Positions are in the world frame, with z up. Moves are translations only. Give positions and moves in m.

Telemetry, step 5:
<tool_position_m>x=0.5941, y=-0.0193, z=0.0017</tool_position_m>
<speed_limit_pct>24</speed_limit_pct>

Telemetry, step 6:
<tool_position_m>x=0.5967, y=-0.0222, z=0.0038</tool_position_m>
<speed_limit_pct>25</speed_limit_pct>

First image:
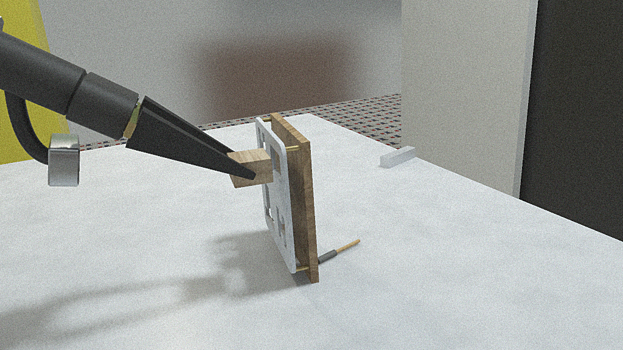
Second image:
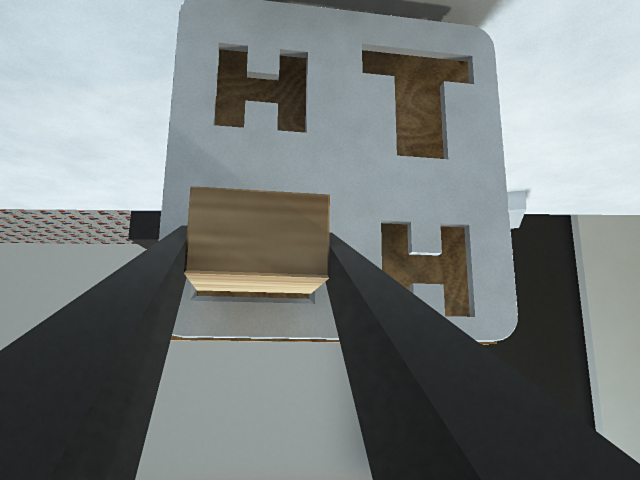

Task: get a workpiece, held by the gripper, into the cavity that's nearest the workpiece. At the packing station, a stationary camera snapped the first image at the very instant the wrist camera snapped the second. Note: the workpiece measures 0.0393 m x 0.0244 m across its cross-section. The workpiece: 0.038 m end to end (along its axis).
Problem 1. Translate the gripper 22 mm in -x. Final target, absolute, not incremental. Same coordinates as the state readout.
x=0.5747, y=-0.0222, z=0.0038
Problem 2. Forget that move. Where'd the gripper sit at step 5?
x=0.5941, y=-0.0193, z=0.0017
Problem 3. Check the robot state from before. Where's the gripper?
x=0.5967, y=-0.0222, z=0.0038
